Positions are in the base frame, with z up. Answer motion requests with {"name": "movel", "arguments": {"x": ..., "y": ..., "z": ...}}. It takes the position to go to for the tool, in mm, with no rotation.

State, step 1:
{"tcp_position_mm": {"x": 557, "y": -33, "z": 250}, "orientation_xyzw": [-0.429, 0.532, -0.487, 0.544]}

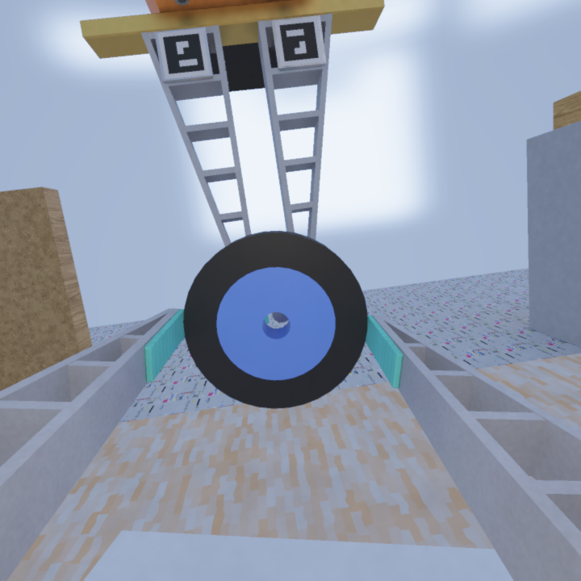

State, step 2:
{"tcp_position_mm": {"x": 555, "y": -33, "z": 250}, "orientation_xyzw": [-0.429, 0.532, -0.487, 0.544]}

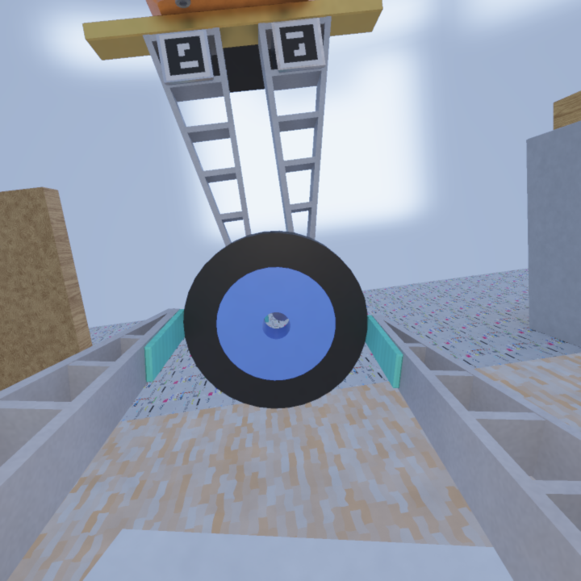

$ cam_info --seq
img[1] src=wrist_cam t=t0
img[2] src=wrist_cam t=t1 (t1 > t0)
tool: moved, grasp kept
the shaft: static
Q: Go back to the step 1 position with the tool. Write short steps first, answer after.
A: Now at {"x": 555, "y": -33, "z": 250}
Move by {"x": 2, "y": 0, "z": 0}
x: 555 + 2 = 557
y: -33 + 0 = -33
z: 250 + 0 = 250
So: {"name": "movel", "arguments": {"x": 557, "y": -33, "z": 250}}
